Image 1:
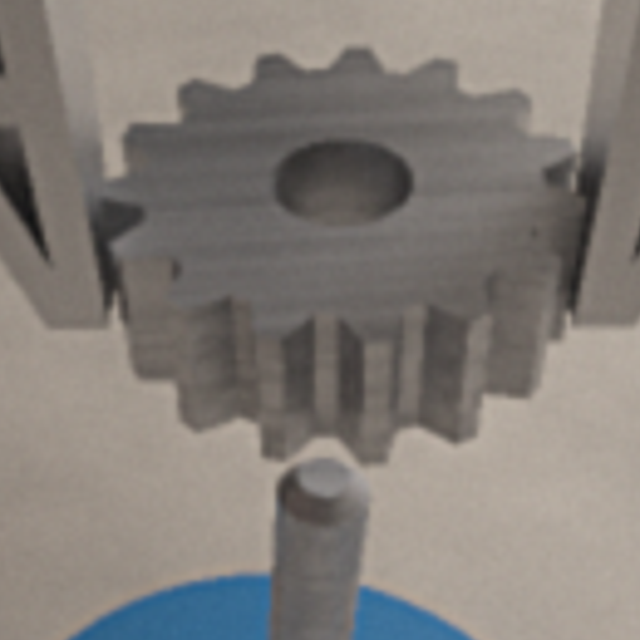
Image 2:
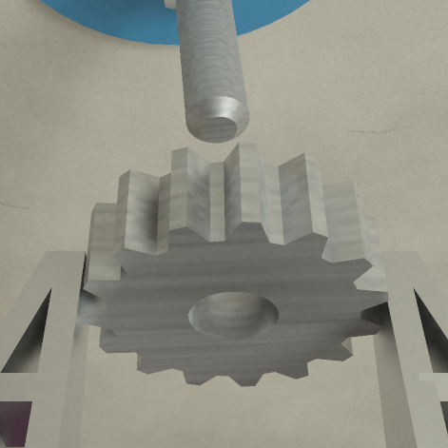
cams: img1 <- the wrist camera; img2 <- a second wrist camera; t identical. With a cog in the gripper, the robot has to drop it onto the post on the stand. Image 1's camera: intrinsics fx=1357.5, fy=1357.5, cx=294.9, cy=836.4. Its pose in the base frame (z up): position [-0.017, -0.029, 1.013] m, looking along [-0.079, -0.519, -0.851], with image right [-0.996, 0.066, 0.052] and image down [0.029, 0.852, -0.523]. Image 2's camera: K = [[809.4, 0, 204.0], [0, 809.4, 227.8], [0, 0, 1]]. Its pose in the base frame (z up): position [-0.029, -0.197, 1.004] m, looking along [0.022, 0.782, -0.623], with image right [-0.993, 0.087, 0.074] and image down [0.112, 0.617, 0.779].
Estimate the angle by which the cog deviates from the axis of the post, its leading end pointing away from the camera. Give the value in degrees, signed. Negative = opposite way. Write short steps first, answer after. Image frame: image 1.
If it were straight, the cog would be seen about 53° from end-on
It's seen about 52° from end-on
Its back end leans 53 - 52 = 1° towards the camera, so its leading end points away from the camera
Answer: +1
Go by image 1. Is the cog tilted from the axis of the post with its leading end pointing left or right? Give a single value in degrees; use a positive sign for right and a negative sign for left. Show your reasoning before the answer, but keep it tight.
Leading end at (341, 308)
10 mm back along its center line: (342, 189)
If it were straight, that would be at (352, 189)
The difference has a component of 10.2 px left
At about 13.97 px/mm, that's 10.2 / 13.97 = 0.7 mm
Its back end leans asin(0.7 / 10) = 4° that way, so its leading end points right
Answer: +4
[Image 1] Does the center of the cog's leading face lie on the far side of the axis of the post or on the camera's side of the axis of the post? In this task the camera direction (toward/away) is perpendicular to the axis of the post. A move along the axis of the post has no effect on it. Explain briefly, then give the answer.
Image 1: leading end at (341, 308), post at (325, 476)
Image 2: leading end at (231, 241), post at (219, 130)
Let g be the gap along the axis, d the offset away from image 1's camera, and s the offset to the right in image 1
s ≈ 0.0 mm
In image 1 it looks 12.7 mm out along the axis: 0.73 g + 0.69 d = 12.7
In image 2 it looks 13.5 mm out along the axis: 0.7 g - 0.7 d + 0.11 s = 13.5
Solving: g = 18.3 mm, d = -1.0 mm
Answer: Camera's side
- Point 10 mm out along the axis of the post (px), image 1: (333, 386)
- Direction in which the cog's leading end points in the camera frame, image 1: [0.02, 0.51, 0.86]
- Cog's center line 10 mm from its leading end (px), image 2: (233, 312)
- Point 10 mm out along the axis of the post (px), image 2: (225, 185)
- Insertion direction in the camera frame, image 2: [-0.07, -0.78, 0.62]
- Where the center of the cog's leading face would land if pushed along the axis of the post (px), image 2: (218, 134)
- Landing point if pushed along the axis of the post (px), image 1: (324, 483)
